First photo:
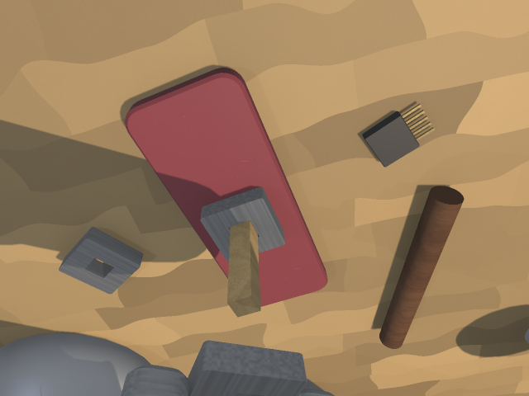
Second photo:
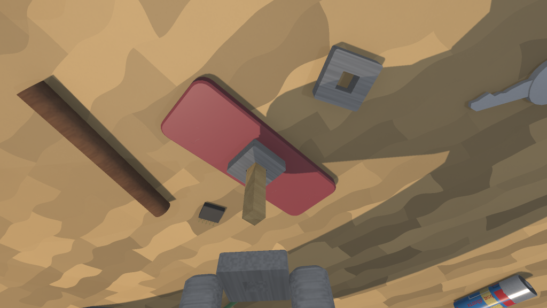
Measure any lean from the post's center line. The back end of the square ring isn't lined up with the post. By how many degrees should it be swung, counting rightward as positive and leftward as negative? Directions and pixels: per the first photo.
-2°
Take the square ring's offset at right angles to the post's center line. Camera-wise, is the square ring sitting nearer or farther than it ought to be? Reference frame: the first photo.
nearer
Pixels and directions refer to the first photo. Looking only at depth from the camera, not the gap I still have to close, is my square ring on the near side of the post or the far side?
It's on the near side.
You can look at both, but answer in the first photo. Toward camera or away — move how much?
2.6 mm away from the camera.
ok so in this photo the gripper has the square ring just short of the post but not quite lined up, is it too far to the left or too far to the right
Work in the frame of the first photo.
too far to the left
